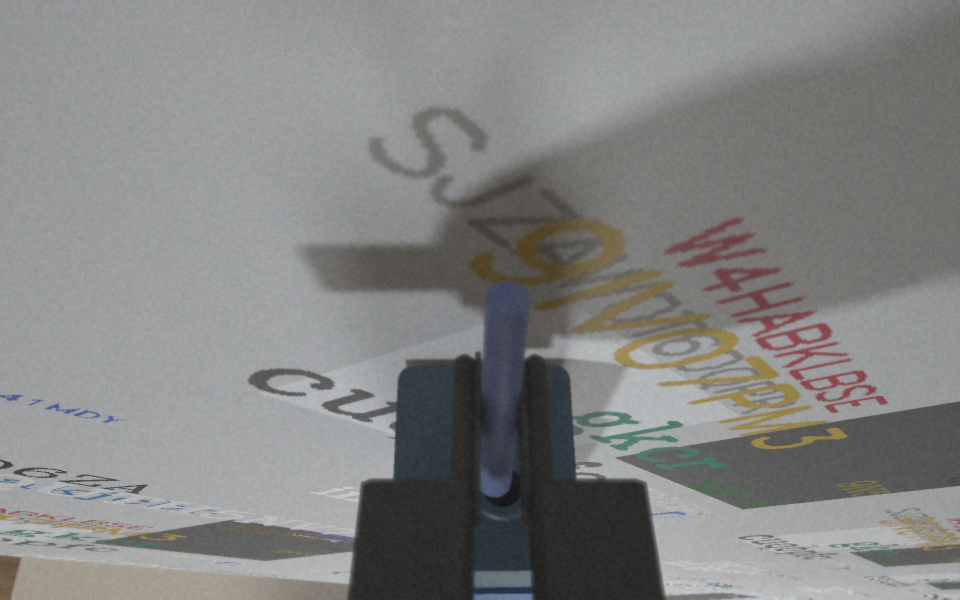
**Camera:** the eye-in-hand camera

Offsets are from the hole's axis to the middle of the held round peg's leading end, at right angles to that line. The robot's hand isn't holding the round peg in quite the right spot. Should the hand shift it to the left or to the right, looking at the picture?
It should shift it to the right.
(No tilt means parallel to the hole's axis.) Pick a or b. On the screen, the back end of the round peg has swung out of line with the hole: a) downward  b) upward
b
